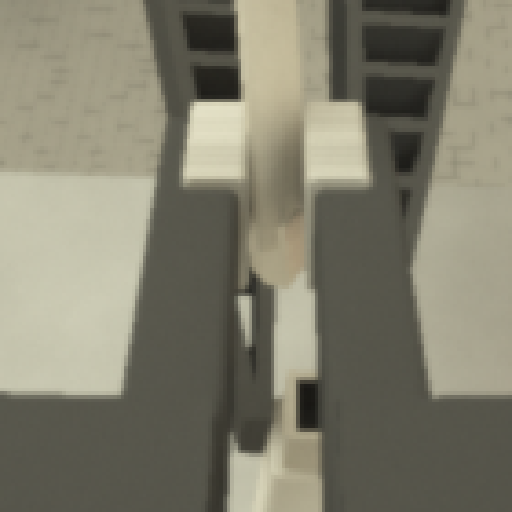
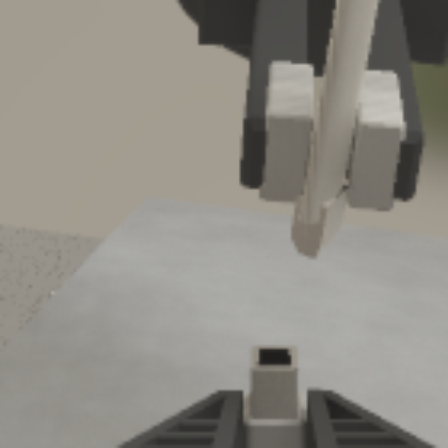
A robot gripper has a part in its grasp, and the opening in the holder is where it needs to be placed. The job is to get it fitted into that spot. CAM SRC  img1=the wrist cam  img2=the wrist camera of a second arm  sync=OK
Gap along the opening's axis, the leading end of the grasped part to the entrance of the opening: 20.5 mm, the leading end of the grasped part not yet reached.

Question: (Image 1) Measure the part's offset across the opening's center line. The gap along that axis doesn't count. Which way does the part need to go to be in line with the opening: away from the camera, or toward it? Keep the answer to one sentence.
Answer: It needs to go toward the camera.
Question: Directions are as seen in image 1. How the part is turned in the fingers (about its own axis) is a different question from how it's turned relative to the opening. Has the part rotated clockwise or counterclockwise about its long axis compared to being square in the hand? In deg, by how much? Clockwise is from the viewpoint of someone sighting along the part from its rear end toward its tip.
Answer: clockwise, 25.1°
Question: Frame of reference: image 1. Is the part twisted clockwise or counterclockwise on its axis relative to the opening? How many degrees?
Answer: clockwise, 25.5°
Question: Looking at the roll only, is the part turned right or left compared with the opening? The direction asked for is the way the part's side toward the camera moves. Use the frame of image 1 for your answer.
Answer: left
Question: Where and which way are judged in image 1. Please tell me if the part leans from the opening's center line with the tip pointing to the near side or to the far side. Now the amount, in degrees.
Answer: near side, 15.9°
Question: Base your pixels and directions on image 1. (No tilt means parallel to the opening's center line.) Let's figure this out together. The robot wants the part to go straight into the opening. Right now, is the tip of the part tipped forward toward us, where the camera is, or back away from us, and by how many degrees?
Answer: Forward toward us, 15.9 degrees.
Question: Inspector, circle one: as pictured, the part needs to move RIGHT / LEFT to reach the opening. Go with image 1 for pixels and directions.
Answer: Right
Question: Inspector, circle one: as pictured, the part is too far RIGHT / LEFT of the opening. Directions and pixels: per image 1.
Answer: Left
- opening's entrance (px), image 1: (315, 404)
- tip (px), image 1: (285, 277)
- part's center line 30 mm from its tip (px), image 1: (271, 69)
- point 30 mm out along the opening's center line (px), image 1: (343, 276)
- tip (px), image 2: (312, 250)
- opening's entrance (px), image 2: (274, 357)
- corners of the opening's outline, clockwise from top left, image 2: (258, 348), (290, 348), (290, 366), (258, 366)
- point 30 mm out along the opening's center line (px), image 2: (273, 183)
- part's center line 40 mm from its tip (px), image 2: (355, 15)
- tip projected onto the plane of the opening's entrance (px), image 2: (311, 370)
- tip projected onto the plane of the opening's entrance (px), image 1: (271, 363)
